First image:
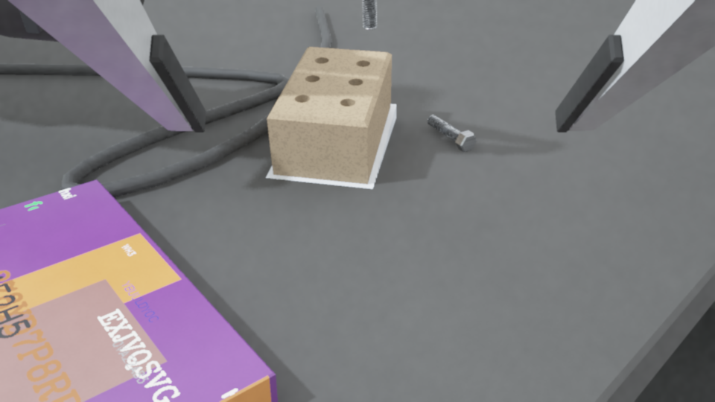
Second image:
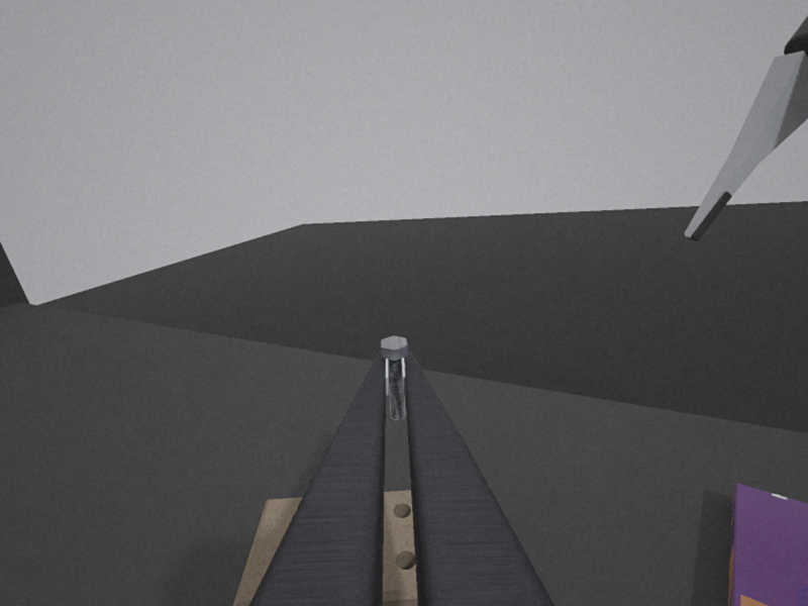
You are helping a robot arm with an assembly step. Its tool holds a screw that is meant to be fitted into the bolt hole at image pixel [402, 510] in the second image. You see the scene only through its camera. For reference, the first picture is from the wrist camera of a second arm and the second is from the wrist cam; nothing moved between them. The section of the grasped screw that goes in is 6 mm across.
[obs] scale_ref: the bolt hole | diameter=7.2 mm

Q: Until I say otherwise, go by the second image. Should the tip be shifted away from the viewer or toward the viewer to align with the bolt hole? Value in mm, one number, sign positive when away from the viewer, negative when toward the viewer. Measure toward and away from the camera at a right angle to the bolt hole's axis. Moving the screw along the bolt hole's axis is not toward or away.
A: -10

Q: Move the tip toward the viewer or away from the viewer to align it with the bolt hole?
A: toward

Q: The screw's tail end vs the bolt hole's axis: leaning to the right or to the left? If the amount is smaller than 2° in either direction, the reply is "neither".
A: neither
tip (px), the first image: (370, 27)
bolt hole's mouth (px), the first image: (347, 102)
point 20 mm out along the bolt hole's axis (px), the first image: (346, 62)
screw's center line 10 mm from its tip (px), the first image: (369, 3)
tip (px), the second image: (398, 416)
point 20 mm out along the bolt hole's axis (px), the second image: (401, 470)
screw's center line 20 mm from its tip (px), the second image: (395, 371)
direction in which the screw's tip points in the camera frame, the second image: [0.04, 0.93, 0.37]
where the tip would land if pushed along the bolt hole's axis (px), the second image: (400, 490)
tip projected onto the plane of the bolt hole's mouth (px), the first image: (370, 104)
